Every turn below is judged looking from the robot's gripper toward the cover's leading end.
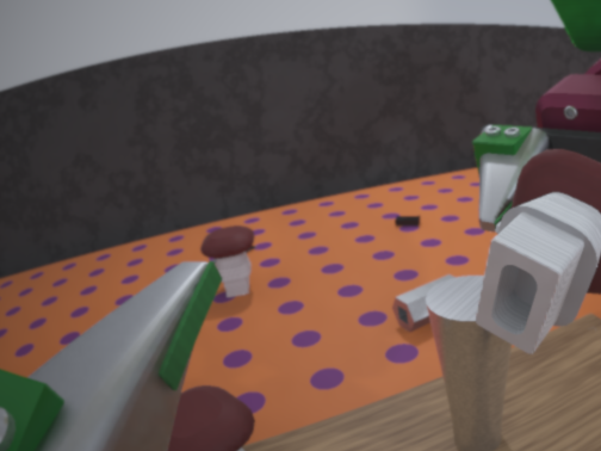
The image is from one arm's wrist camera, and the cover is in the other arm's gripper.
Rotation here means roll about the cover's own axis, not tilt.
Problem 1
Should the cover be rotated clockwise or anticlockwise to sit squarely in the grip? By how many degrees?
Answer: 17 degrees clockwise

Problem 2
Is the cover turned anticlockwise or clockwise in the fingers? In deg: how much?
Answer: 17 degrees anticlockwise
